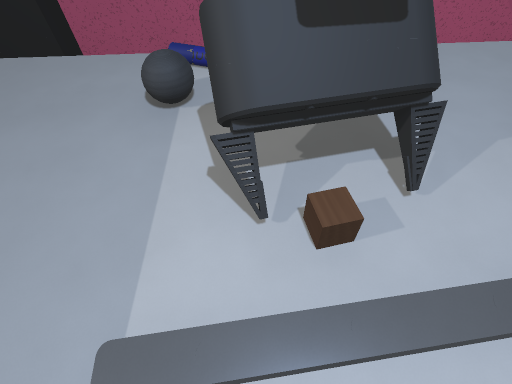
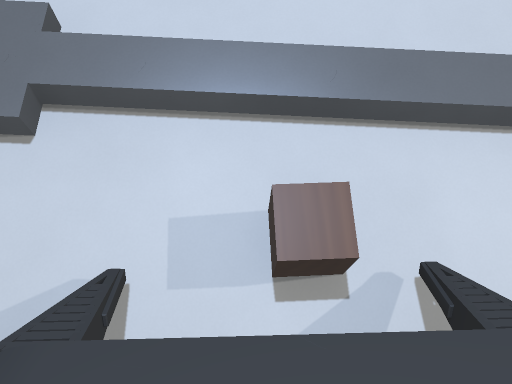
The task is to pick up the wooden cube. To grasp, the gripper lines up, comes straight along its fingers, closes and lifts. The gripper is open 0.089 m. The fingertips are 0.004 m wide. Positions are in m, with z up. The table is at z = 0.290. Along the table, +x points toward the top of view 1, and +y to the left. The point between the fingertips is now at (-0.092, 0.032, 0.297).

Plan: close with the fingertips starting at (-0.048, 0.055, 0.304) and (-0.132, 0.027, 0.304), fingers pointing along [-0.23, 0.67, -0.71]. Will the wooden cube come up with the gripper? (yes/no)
yes
